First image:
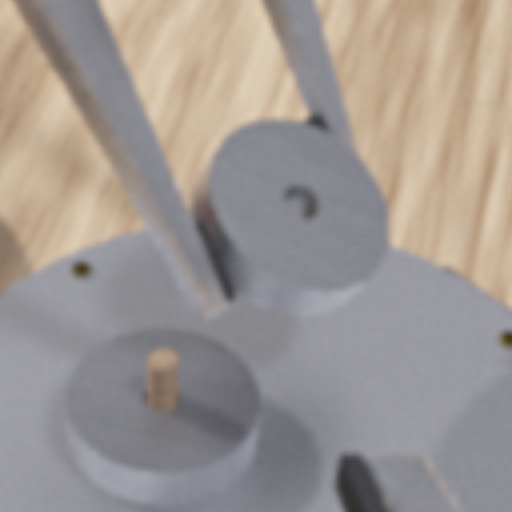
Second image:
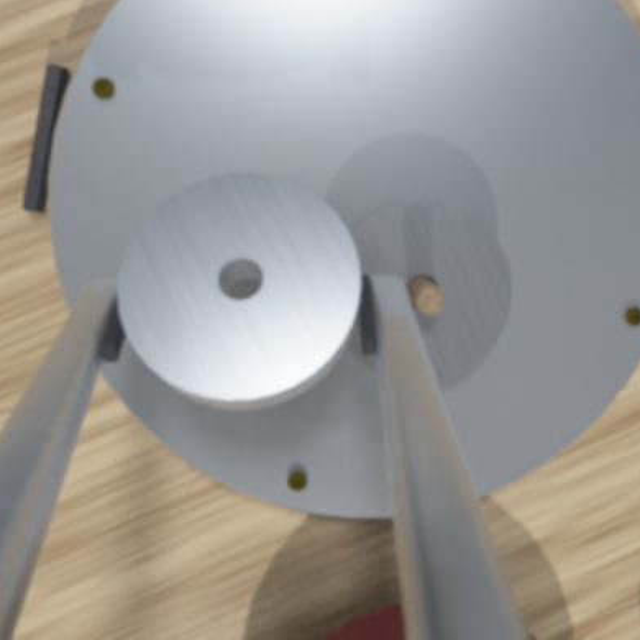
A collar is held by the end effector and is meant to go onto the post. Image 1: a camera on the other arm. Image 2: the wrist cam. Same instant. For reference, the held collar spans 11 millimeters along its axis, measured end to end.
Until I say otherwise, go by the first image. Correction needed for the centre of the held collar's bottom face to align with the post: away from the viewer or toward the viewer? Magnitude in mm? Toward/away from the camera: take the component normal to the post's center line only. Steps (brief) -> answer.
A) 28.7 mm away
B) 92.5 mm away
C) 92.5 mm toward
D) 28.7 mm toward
The first image: leading end at [278, 229], post at [163, 357]
The second image: leading end at [247, 297], post at [430, 300]
Let g be the gap along the axis, d the offset away from the first image's camera, and s the offset to the right in the first image
s ≈ 21.9 mm
In the first image it looks 27.4 mm out along the axis: 0.69 g + 0.72 d - 0.04 s = 27.4
In the second image it looks 22.6 mm across the axis (down is positive): 0.97 d - 0.24 s = 22.6
Solving: g = 11.0 mm, d = 28.7 mm
Answer: D
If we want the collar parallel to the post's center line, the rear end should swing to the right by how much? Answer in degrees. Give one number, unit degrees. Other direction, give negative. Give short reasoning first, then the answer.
Leading end at [278, 229]
10 mm back along its center line: [300, 204]
If it were straight, that would be at [282, 192]
The difference has a component of 18.5 px to the right
At about 4.93 px/mm, that's 18.5 / 4.93 = 3.8 mm
Its rear end leans asin(3.8 / 10) = 22° that way, so its leading end points to the left
Answer: -22
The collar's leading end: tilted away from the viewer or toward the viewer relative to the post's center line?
Away
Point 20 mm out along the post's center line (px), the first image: [165, 285]
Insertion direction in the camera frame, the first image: [0.03, 0.68, 0.74]
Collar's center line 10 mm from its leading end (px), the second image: [241, 280]
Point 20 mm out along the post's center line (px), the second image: [448, 316]
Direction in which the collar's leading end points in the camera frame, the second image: [-0.07, 0.38, 0.92]
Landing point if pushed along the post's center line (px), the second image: [252, 290]
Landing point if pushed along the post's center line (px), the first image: [274, 268]
